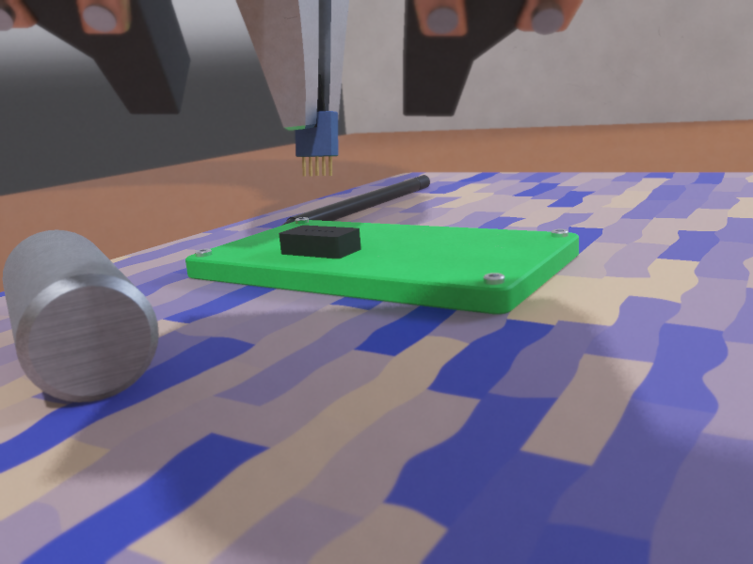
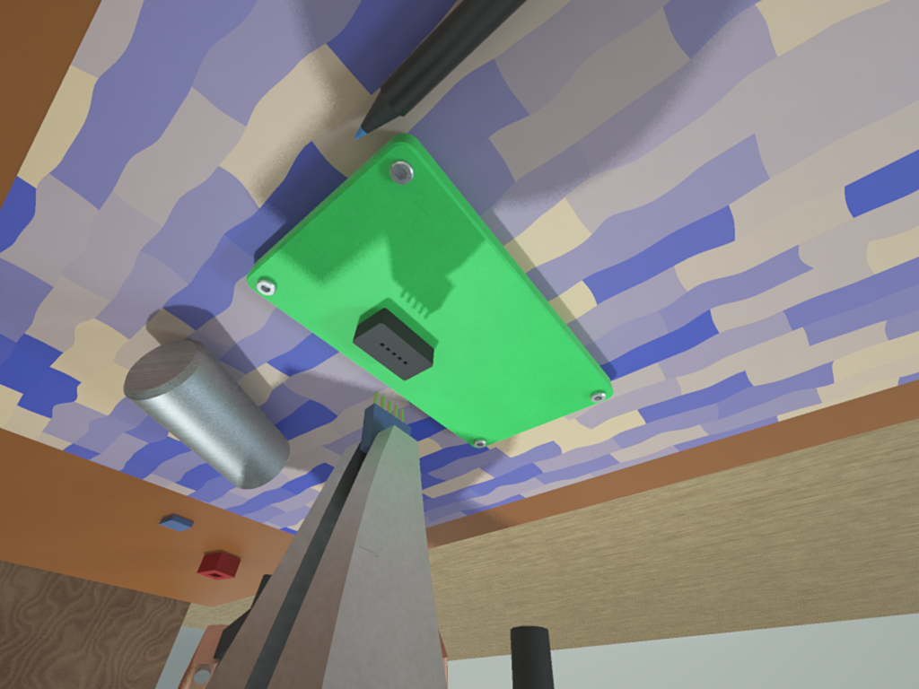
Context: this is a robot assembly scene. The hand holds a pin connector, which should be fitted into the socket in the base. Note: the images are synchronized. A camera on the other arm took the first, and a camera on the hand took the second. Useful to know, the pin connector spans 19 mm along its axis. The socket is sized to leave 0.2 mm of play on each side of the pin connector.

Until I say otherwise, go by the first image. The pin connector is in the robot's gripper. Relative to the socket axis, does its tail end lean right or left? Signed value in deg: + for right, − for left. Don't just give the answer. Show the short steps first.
Tip at (317, 176)
10 mm back along its center line: (316, 143)
If it were straight, that would be at (314, 143)
The difference has a component of 2.6 px right
At about 3.28 px/mm, that's 2.6 / 3.28 = 0.8 mm
Its tail end leans asin(0.8 / 10) = 5° that way, so its tip points left
=> 5
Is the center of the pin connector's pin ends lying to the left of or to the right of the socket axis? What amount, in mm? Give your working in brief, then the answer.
Tip at (317, 176), socket at (318, 230)
Gap along the axis ≈ 17.3 mm
Pushed straight in, it lands at (322, 230)
Its miss has a component of 3.8 px right
Scale that way ≈ 3.17 px/mm
Offset = 3.8 / 3.17 = 1.2 mm
=> Right, 1.2 mm
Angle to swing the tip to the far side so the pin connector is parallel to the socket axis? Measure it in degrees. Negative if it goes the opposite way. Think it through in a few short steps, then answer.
If it were straight, the pin connector would be seen about 83° from end-on
It's seen about 90° from end-on
Its tail end leans 90 - 83 = 7° to the far side, so its tip points to the near side
=> 7
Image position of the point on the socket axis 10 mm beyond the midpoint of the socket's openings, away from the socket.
(315, 199)
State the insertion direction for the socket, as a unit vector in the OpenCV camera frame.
[0.08, 0.96, 0.28]
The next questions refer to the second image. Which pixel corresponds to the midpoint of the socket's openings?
(393, 354)
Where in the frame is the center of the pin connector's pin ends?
(389, 401)
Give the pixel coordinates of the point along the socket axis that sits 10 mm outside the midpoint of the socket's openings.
(389, 378)
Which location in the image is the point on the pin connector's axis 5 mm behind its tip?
(388, 415)
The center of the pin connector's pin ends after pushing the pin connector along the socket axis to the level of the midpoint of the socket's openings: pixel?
(397, 356)
